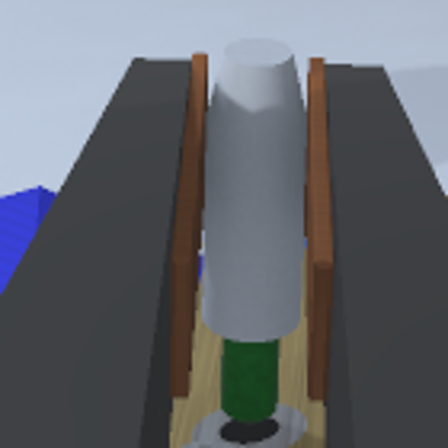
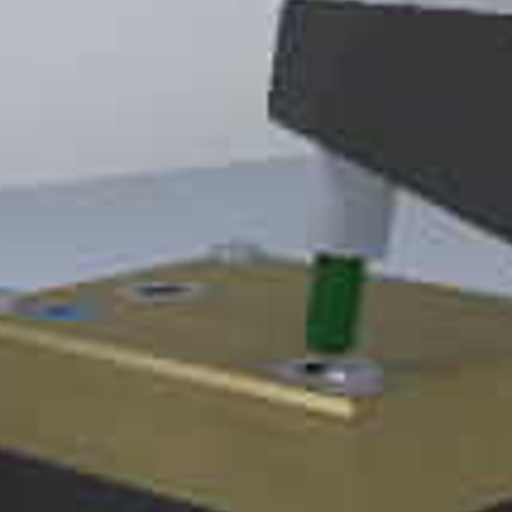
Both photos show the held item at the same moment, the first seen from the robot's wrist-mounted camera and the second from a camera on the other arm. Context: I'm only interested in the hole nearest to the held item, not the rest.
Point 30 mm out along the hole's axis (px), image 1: [213, 139]
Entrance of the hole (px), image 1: [249, 429]
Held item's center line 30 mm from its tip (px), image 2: [370, 66]
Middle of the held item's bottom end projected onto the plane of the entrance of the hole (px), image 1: [251, 430]
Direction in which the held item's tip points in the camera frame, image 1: [-0.04, 0.89, 0.45]
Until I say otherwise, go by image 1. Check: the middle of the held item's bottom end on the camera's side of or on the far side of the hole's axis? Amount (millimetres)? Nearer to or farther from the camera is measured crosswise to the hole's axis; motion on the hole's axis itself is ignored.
Camera's side, 0.1 mm
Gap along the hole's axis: 2.0 mm
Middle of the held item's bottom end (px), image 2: [327, 350]
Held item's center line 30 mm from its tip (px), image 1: [256, 135]
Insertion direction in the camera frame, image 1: [0.10, 0.94, 0.33]
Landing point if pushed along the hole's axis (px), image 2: [328, 368]
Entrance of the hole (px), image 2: [326, 368]
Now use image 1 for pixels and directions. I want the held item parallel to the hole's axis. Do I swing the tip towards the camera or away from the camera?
Towards
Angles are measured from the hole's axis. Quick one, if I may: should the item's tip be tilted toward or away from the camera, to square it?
Toward
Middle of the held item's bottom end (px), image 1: [248, 411]
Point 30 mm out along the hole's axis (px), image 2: [313, 82]
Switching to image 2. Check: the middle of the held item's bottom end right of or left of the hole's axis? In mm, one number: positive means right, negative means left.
0.2
